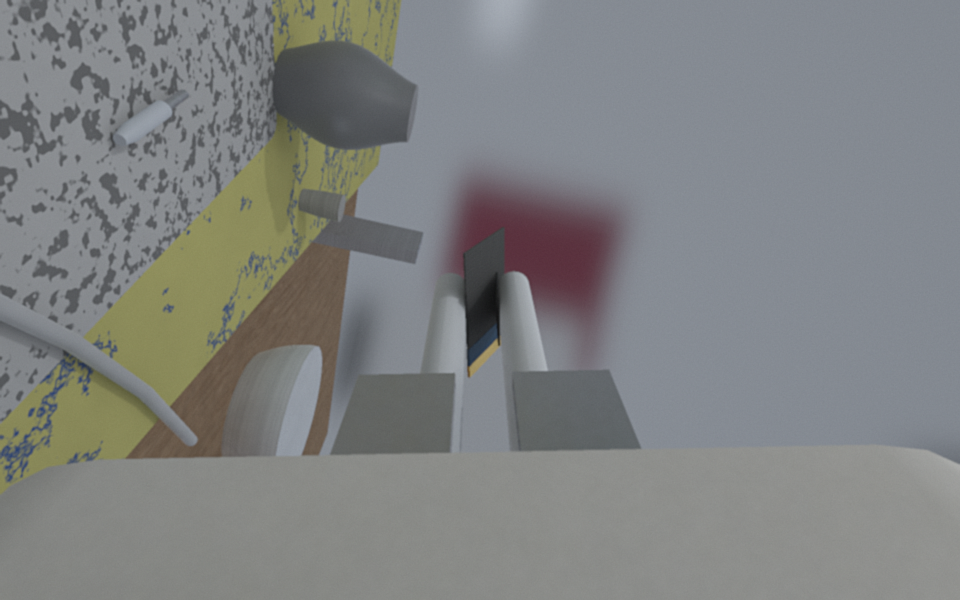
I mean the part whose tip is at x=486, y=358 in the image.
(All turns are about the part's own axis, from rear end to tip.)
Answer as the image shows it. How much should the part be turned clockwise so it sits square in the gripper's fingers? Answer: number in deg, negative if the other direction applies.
-30
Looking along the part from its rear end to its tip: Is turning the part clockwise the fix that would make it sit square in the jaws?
No
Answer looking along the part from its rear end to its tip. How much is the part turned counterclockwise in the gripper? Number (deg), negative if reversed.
-30
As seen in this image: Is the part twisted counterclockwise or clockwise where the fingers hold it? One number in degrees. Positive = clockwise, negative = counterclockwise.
+30
